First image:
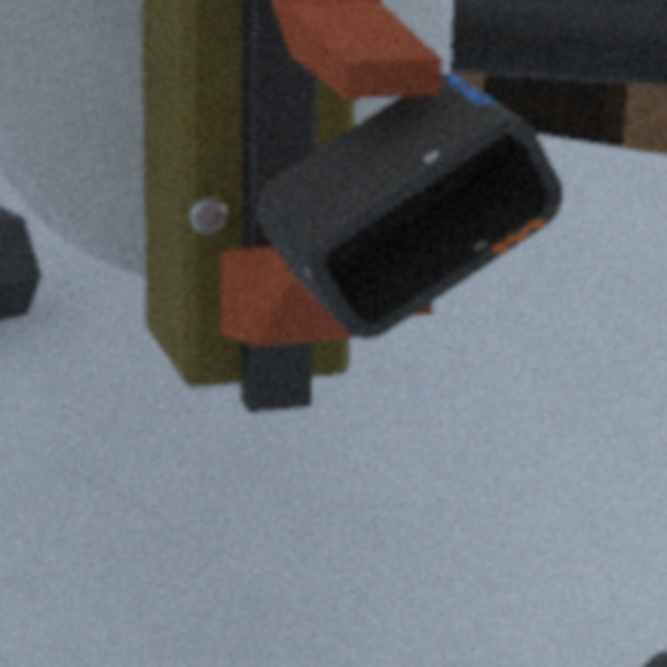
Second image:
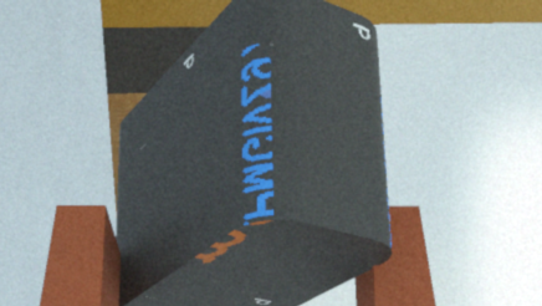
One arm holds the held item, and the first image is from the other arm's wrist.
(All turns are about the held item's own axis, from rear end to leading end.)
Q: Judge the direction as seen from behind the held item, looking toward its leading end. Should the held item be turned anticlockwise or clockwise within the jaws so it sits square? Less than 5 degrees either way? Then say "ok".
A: anticlockwise

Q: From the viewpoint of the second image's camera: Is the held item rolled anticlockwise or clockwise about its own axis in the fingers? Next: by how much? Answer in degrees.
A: clockwise, 31 degrees
